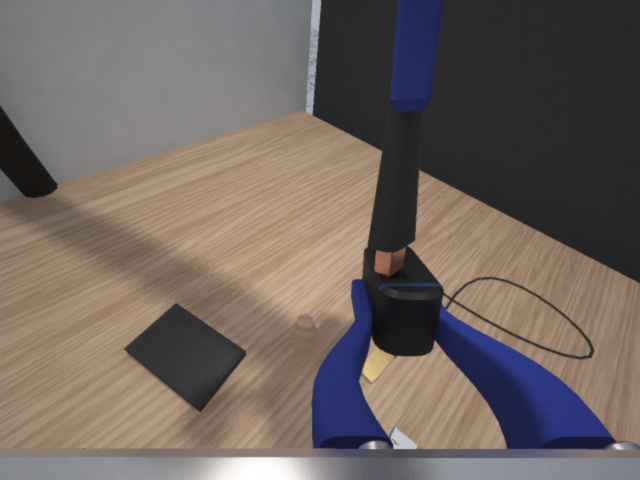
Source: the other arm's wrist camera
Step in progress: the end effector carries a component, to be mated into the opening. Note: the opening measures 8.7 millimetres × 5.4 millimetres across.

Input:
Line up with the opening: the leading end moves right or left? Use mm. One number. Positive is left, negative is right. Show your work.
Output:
Leading end at (388, 269), opening at (395, 271)
Gap along the axis ≈ 0.7 mm
Pushed straight in, it lands at (388, 271)
Its miss has a component of 6.2 px left
Scale that way ≈ 3.54 px/mm
Offset = 6.2 / 3.54 = 1.8 mm
Answer: -1.8

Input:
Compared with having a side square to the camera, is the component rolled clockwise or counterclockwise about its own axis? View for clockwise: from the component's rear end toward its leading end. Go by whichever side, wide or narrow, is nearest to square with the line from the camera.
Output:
clockwise

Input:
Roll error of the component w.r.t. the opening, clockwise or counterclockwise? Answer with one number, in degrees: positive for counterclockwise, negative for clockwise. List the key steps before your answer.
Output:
Across its leading end, its midline runs from (381, 266) to (396, 271)
Matched to the opening, that would run from (380, 269) to (397, 269)
So it's rolled about 42° clockwise
Answer: -42

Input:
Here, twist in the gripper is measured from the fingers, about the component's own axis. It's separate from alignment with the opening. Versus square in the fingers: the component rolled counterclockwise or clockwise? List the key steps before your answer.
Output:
Across its leading end, its midline runs from (381, 266) to (396, 271)
Square in the fingers, that would run from (380, 268) to (397, 270)
So it's rolled about 26° clockwise
Answer: clockwise

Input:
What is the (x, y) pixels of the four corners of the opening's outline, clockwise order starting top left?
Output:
(382, 264), (400, 264), (408, 278), (389, 278)

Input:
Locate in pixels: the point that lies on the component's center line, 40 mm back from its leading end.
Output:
(404, 119)

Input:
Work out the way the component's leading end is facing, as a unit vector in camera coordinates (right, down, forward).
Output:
[0.00, 0.93, 0.37]

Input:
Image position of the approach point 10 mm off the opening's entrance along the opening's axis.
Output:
(398, 239)

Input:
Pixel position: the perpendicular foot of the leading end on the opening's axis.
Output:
(395, 269)
